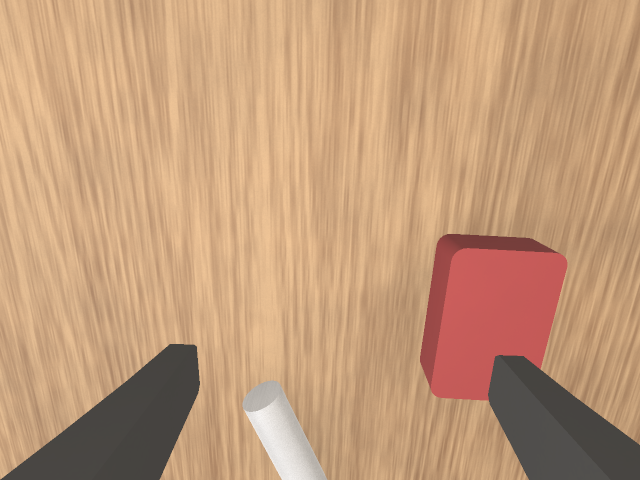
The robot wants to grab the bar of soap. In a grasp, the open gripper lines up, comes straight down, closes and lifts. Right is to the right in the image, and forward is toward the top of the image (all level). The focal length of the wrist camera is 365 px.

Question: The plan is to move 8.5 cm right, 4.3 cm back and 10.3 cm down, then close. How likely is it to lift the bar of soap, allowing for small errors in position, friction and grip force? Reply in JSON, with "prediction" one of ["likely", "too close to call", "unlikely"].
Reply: {"prediction": "likely"}
